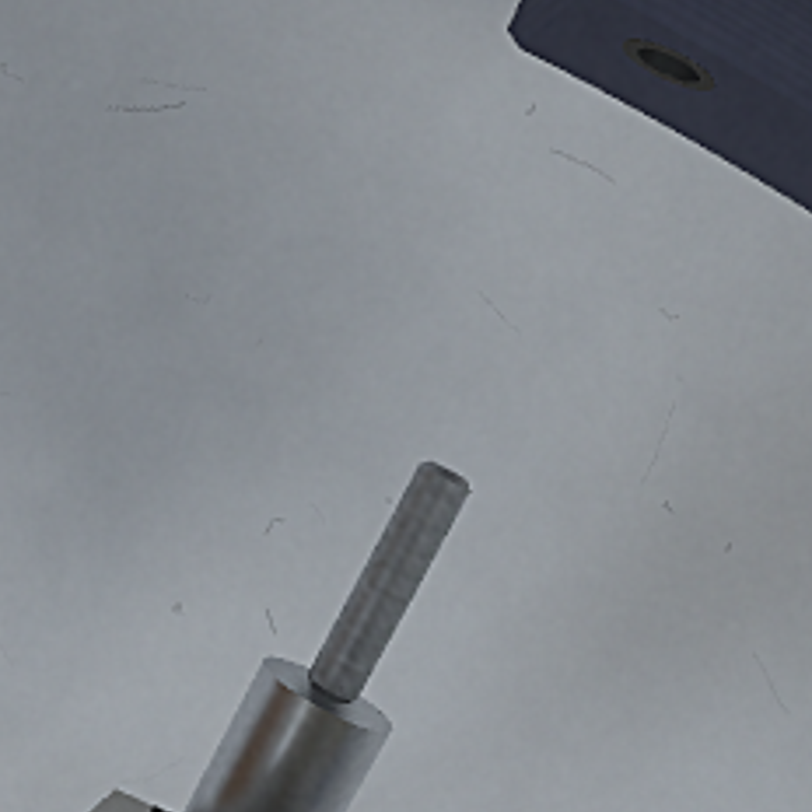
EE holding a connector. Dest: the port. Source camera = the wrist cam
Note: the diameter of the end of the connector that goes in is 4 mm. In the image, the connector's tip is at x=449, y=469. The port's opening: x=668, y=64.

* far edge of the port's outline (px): x=664, y=73
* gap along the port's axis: 30.0 mm
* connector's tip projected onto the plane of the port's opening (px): x=624, y=88
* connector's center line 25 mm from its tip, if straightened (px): x=298, y=783
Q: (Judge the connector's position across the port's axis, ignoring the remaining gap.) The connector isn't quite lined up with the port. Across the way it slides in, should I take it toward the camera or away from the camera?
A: toward
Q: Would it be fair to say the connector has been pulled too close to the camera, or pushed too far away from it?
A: pushed
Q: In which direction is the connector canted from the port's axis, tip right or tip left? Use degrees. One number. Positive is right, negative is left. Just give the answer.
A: 3
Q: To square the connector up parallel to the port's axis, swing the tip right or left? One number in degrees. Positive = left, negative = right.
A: 3
